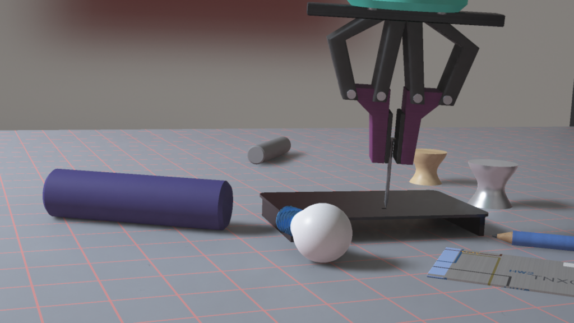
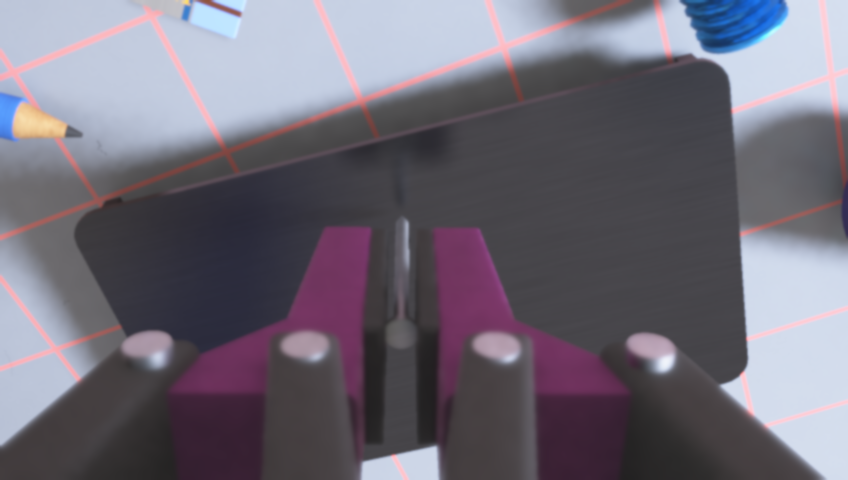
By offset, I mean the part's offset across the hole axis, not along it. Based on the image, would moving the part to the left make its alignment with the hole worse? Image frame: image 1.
No
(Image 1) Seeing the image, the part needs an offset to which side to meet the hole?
The left
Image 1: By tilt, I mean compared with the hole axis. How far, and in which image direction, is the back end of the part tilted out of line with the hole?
2° to the right
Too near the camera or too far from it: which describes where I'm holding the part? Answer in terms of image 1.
Too near the camera.
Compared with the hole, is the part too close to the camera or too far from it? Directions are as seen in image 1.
Too close
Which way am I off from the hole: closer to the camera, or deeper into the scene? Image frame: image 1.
Closer to the camera.
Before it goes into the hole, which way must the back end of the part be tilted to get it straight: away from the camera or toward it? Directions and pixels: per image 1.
The back end must be tilted 5° away from the camera.
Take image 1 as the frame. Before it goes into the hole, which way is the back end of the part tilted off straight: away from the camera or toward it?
The back end is tilted 5° toward the camera.
